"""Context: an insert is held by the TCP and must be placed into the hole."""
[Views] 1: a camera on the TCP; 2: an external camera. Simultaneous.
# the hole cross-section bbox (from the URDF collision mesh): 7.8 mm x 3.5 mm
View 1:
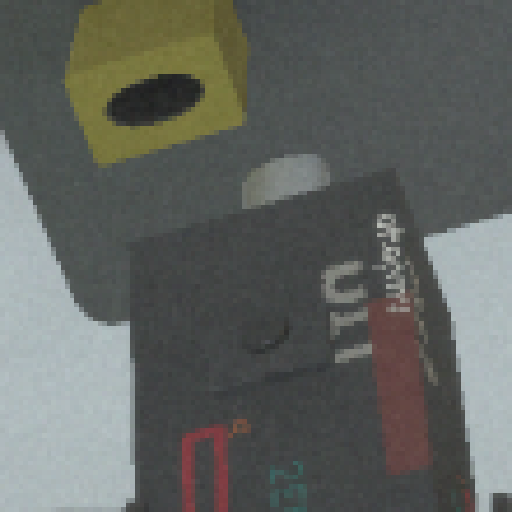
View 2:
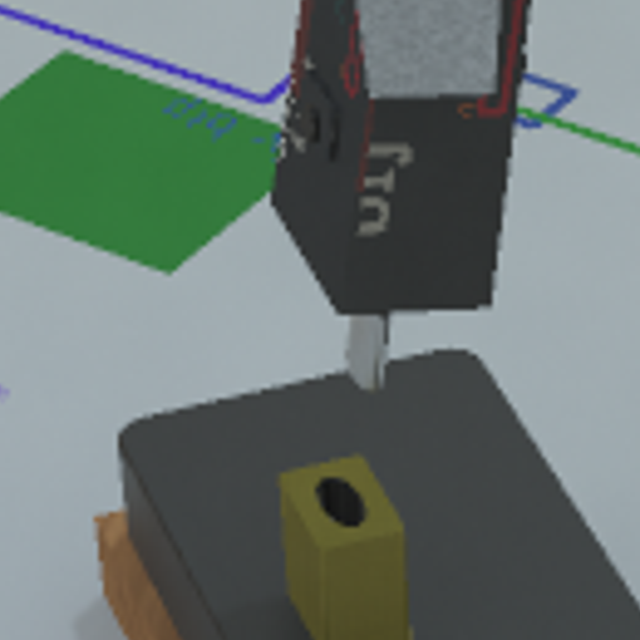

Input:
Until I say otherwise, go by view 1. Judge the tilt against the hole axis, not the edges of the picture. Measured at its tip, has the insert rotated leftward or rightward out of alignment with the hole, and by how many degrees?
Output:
Leftward, 3.8°

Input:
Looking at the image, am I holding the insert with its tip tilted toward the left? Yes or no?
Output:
Yes

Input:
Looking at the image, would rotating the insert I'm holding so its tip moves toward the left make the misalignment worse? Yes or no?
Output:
Yes

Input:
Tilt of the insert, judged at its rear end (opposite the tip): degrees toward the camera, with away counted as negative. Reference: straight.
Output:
-9.9°

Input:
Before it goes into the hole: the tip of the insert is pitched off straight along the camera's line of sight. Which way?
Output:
Toward the lens

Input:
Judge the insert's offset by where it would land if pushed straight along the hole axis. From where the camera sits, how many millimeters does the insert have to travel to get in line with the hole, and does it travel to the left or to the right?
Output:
10 mm, to the left

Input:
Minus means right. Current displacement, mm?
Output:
-10 mm

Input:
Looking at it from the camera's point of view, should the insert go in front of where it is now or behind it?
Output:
front

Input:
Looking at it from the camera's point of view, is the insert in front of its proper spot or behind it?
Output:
behind

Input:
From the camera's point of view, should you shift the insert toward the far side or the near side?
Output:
The near side
